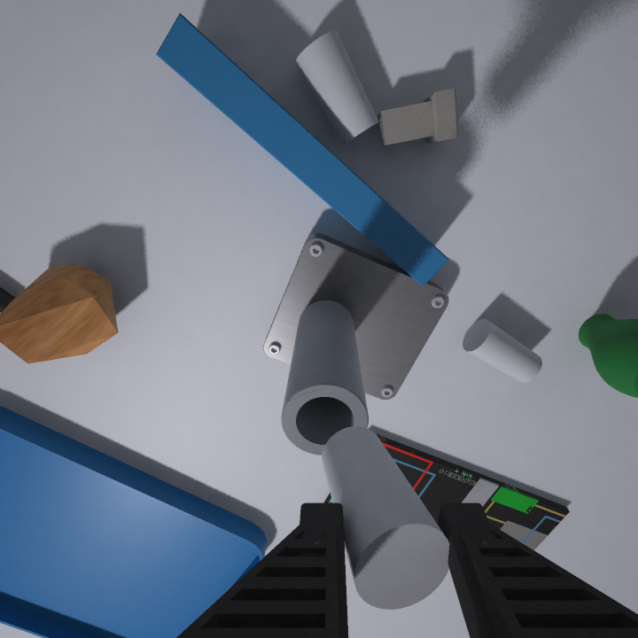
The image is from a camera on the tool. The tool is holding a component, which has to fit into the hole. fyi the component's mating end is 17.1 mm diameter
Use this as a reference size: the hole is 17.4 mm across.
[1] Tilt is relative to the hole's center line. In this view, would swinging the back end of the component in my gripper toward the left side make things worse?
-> No
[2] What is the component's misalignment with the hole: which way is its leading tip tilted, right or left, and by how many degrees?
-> Left, 12 degrees
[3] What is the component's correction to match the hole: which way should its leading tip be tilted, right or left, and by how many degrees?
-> Right, 12 degrees
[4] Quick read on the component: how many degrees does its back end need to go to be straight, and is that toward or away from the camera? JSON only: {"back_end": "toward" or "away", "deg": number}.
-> {"back_end": "away", "deg": 7}
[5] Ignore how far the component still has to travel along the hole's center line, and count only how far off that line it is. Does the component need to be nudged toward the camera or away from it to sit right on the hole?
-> Away from it
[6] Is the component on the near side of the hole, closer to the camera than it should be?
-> Yes
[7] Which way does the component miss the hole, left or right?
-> right
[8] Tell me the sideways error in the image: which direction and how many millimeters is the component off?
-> Right, 7.3 mm
